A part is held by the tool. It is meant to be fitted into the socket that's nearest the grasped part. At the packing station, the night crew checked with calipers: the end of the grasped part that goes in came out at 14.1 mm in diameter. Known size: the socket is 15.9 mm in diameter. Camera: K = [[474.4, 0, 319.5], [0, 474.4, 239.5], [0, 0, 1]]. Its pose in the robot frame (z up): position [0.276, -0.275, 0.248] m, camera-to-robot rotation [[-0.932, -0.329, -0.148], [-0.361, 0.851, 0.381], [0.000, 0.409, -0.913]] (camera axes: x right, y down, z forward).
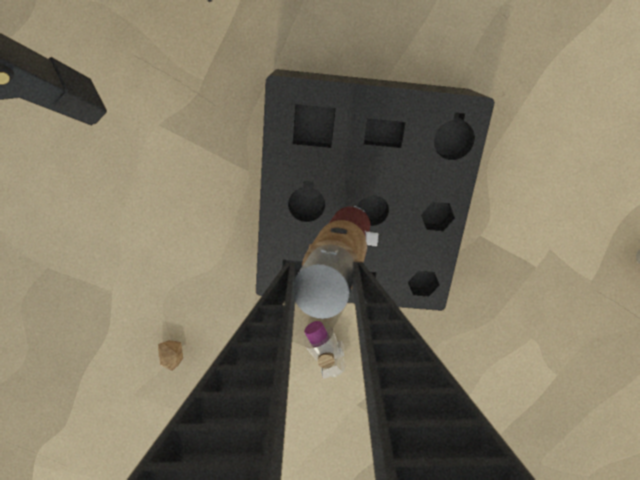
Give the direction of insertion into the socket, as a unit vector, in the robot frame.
[0.00, 0.00, -1.00]
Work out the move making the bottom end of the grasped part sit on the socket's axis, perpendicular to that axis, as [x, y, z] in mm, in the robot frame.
[-9.5, -4.2, 0.0]
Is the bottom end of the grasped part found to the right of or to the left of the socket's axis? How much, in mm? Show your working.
Tip at [352, 220], socket at [372, 210]
Gap along the axis ≈ 11.9 mm
Pushed straight in, it lands at [351, 211]
Its miss has a component of 21.1 px to the left
Scale that way ≈ 2.08 px/mm
Offset = 21.1 / 2.08 = 10.1 mm
=> 10.1 mm left
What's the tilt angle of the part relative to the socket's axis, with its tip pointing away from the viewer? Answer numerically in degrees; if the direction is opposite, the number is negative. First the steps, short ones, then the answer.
Tip at [352, 220]
50 mm back along its center line: [338, 252]
If it were straight, that would be at [361, 272]
The difference has a component of 22.3 px toward the viewer
At about 2.46 px/mm, that's 22.3 / 2.46 = 9.1 mm
Its back end leans asin(9.1 / 50) = 10° that way, so its tip points away from the viewer
=> +10
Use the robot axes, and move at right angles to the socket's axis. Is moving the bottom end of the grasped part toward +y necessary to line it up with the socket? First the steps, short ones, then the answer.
Move to the right ≈ 10.1 mm, along [-0.82, -0.58, 0.00]
Move away from the viewer ≈ 2.1 mm, along [-0.58, 0.82, 0.00]
y: 10.1 × -0.58 + 2.1 × 0.82 = -4.1 mm
=> no
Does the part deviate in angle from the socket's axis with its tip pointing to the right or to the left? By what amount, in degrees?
8 degrees right
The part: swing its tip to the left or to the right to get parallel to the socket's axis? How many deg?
8 degrees left
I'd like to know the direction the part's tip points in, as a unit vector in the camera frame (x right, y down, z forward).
[0.17, -0.27, 0.95]
